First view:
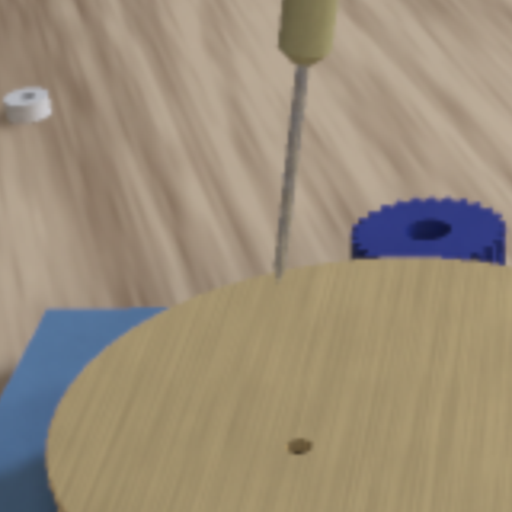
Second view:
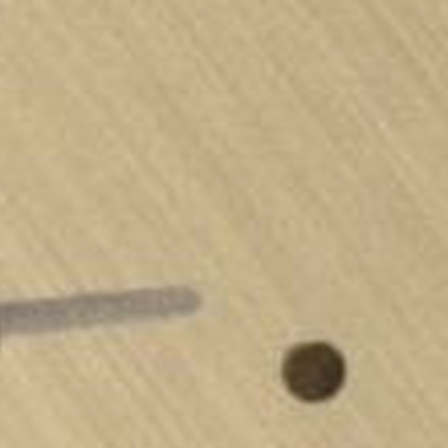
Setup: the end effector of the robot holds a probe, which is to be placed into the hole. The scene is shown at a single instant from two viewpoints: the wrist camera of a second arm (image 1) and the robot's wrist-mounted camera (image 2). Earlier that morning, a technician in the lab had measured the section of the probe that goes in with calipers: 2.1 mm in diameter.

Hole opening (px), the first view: (298,446)
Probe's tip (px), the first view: (278,284)
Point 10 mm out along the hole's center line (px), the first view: (295,399)
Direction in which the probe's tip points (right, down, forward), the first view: [-0.04, 0.77, 0.64]
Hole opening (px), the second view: (313,371)
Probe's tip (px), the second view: (201,299)
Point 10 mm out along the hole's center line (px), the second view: (285,362)
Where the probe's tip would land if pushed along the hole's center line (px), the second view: (311,339)
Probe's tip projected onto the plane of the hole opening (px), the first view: (290,452)
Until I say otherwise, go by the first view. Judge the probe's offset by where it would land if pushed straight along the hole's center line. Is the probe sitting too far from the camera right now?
No
